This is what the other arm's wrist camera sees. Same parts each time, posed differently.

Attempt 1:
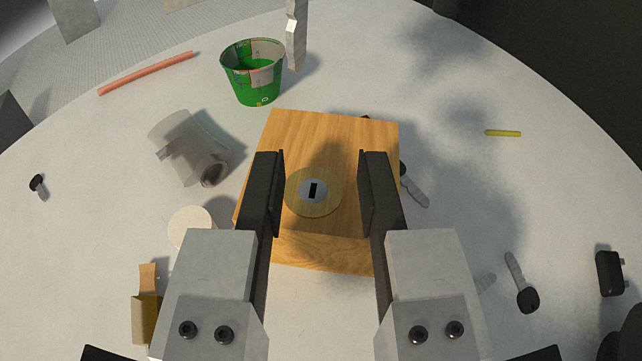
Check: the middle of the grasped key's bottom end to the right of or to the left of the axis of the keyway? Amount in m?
0.005 m left
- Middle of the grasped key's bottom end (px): (296, 70)
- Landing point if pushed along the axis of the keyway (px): (301, 175)
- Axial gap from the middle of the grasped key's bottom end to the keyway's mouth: 0.061 m

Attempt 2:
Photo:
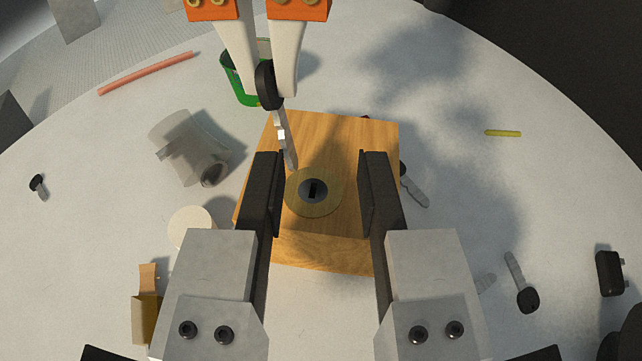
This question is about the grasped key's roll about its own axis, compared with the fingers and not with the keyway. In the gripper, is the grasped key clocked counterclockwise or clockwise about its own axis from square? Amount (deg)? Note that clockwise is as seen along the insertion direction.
2° clockwise
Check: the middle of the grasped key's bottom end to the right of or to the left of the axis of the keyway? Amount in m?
0.008 m left
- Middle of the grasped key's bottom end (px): (294, 170)
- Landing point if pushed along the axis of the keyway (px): (296, 188)
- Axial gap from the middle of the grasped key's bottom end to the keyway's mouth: 0.015 m

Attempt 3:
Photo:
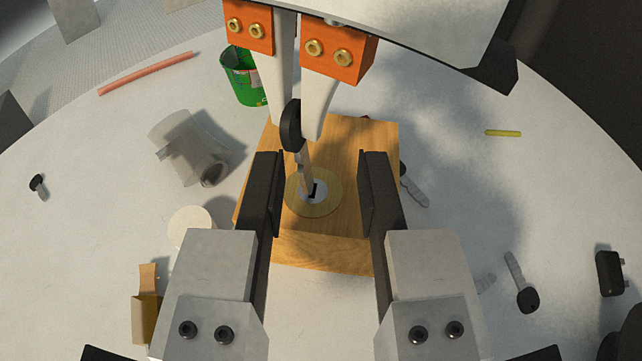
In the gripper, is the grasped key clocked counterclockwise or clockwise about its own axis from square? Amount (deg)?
9° counterclockwise
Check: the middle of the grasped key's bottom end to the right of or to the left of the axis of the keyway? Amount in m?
0.002 m left
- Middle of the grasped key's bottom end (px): (309, 192)
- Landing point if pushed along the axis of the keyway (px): (309, 194)
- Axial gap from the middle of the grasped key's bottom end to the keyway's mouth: 0.002 m

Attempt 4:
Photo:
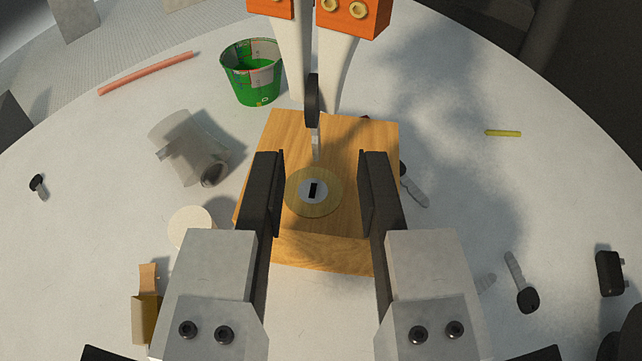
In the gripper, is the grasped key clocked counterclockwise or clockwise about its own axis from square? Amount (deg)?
23° counterclockwise
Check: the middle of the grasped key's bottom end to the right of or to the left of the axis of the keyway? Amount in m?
0.002 m right
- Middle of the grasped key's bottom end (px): (317, 158)
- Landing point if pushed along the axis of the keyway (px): (317, 171)
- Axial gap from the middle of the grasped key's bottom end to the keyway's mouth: 0.010 m

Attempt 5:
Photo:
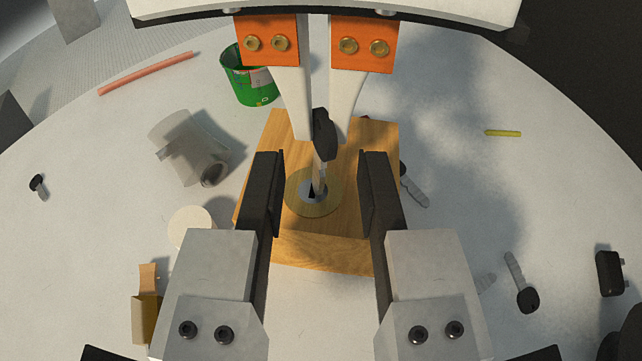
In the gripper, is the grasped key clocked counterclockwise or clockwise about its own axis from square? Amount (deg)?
29° counterclockwise
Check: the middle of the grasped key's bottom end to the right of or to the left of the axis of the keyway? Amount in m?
0.002 m right
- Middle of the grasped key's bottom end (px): (317, 192)
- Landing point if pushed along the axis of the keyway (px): (317, 192)
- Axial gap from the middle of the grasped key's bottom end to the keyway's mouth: 0.000 m

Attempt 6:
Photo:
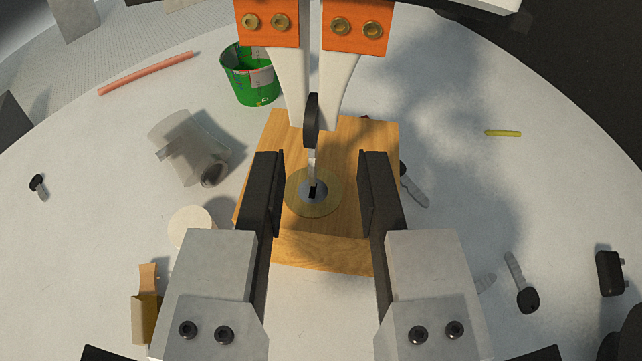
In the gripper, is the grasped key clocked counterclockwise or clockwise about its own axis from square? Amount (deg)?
0°
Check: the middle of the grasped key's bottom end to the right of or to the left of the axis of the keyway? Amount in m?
0.000 m
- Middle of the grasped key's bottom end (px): (312, 183)
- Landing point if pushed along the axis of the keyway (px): (312, 190)
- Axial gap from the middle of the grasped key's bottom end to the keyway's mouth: 0.006 m

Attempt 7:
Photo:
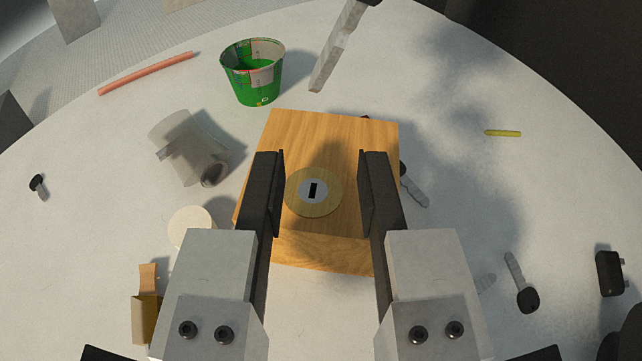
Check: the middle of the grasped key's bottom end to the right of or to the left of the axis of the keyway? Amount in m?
0.000 m
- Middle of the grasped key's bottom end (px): (312, 89)
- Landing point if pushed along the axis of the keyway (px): (312, 207)
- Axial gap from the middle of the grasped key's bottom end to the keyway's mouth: 0.067 m

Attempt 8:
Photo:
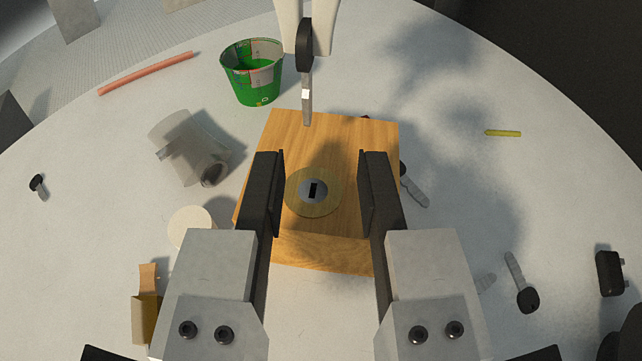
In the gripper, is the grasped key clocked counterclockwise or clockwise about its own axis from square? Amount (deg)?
0°
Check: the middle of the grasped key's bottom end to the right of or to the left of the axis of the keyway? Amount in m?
0.002 m left
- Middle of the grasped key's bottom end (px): (307, 124)
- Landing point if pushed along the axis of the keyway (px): (308, 162)
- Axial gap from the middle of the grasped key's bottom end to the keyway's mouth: 0.027 m
